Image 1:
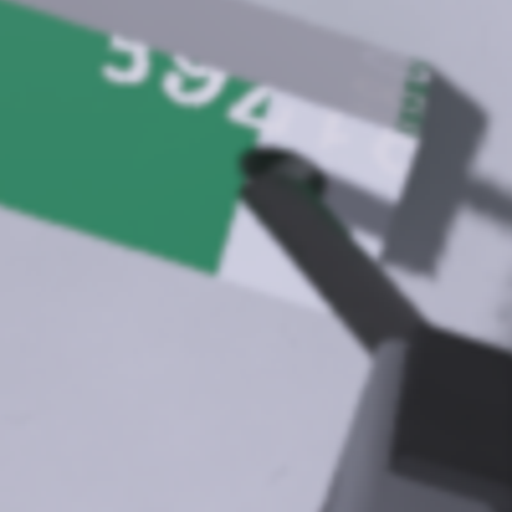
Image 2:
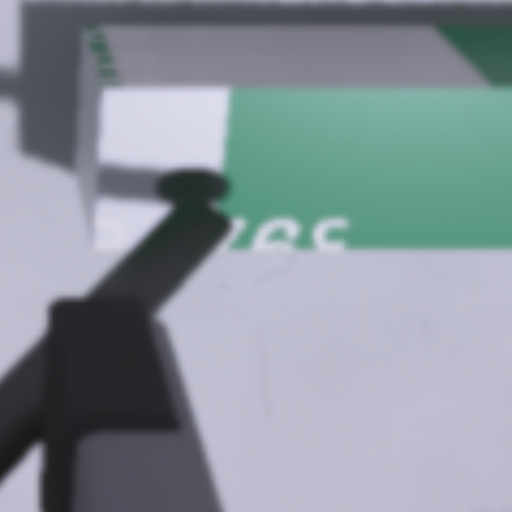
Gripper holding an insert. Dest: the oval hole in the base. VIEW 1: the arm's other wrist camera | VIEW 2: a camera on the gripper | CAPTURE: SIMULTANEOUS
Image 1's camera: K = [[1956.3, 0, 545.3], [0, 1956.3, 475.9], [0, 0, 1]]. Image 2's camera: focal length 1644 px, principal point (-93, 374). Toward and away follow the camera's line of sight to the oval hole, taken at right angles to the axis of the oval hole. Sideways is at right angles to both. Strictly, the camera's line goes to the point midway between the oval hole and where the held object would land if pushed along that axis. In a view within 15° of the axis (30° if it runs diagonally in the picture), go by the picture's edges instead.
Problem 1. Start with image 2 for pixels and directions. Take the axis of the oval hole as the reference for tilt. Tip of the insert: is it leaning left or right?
Right.
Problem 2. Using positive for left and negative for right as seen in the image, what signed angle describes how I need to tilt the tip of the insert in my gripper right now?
27.2°
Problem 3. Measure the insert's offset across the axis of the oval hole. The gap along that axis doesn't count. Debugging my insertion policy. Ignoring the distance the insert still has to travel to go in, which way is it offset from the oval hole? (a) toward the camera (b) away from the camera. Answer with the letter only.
b
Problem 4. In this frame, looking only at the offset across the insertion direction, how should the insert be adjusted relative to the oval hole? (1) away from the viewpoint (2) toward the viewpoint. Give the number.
2
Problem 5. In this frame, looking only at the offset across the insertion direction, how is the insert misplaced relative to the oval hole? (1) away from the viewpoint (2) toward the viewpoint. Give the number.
1
